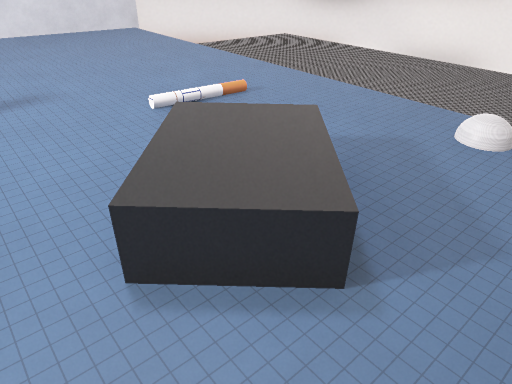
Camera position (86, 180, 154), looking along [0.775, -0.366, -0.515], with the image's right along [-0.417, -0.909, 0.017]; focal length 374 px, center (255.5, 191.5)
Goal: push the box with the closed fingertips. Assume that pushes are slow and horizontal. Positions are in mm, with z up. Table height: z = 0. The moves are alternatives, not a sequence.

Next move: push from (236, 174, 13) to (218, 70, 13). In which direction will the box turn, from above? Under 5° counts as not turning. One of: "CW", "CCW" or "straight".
CCW

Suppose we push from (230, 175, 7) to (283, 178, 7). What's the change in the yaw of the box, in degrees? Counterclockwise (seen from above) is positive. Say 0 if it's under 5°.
-15

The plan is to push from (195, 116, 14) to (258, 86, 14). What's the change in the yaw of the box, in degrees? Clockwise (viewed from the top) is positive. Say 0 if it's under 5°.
-8

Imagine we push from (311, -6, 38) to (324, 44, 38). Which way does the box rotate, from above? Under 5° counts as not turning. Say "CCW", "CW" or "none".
CCW
